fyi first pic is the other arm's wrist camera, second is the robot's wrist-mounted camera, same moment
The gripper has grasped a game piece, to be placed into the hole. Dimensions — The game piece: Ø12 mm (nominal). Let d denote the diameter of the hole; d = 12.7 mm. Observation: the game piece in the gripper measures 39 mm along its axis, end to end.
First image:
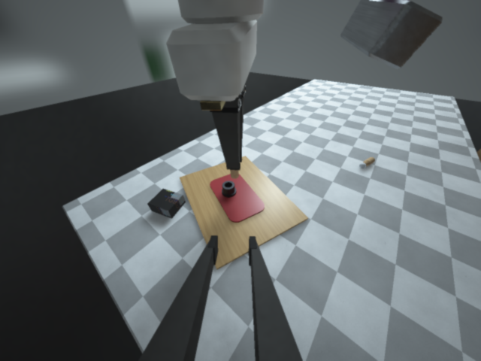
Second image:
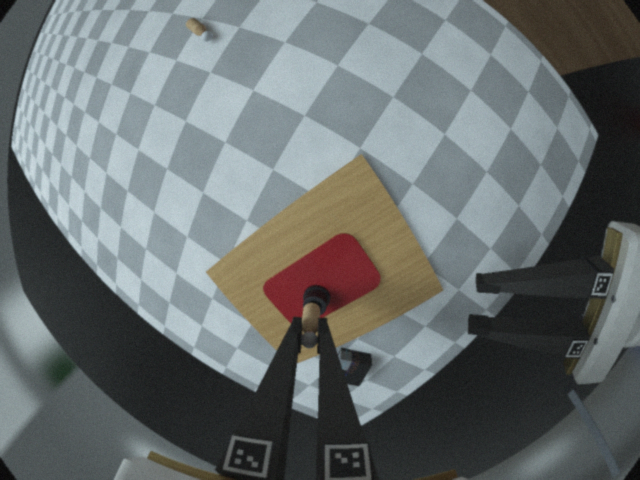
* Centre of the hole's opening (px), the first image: [228, 184]
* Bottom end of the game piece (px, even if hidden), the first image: [234, 176]
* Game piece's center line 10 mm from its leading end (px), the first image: [234, 171]
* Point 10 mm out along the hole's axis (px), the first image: [227, 180]
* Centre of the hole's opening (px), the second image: [314, 306]
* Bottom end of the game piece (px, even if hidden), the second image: [311, 309]
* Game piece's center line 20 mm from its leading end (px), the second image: [310, 326]
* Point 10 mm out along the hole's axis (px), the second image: [313, 313]
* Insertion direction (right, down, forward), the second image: [0.11, -0.31, 0.94]
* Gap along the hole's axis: 19.8 mm
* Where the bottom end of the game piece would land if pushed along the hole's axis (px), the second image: [315, 295]
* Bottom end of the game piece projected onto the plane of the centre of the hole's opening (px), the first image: [235, 185]
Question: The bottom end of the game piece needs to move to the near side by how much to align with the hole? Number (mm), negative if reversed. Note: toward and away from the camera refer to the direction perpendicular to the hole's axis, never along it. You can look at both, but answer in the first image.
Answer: -3.0
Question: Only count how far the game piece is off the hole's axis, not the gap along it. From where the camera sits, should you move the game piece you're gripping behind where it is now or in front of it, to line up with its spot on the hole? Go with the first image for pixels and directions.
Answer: Behind
